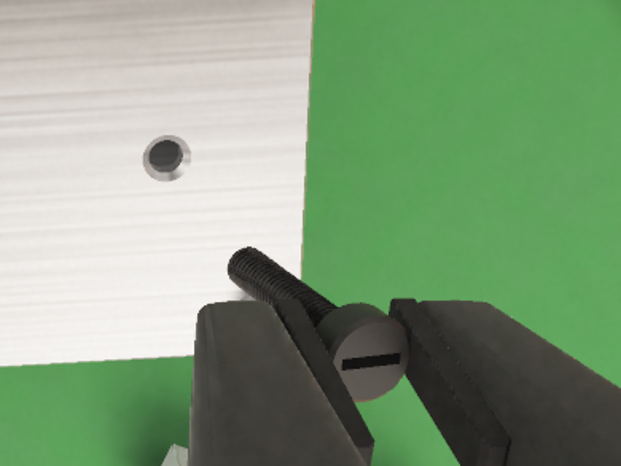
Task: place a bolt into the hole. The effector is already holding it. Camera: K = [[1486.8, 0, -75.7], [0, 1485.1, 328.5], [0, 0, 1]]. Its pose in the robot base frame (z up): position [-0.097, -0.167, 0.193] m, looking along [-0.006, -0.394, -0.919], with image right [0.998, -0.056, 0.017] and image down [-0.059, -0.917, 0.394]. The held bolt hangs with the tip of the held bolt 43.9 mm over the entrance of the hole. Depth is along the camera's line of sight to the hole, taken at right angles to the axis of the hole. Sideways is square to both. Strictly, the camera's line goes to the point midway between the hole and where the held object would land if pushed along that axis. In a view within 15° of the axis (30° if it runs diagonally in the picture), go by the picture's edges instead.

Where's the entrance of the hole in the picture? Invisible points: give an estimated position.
(166, 158)
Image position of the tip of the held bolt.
(245, 265)
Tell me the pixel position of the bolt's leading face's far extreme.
(254, 281)
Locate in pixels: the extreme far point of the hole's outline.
(175, 172)
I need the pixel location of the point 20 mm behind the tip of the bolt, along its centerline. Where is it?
(348, 344)
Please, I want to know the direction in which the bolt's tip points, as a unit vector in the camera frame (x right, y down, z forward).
[-0.23, -0.37, 0.90]
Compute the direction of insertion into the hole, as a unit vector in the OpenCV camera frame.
[-0.02, -0.39, 0.92]
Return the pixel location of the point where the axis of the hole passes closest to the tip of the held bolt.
(243, 291)
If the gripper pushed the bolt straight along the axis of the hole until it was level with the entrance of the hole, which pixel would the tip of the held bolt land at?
(167, 138)
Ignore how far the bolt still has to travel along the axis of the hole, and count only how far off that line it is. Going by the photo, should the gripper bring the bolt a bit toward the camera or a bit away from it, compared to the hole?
A bit away from the camera, 2.2 mm.
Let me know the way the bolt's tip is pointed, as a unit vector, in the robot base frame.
[-0.22, -0.01, -0.98]
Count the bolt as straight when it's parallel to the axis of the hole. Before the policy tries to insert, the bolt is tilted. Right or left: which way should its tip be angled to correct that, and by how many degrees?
Right, 11 degrees
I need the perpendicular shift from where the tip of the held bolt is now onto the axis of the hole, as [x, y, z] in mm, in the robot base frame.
[-0.1, -2.6, 0.0]
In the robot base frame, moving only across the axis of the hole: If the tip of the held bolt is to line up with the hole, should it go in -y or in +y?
-y
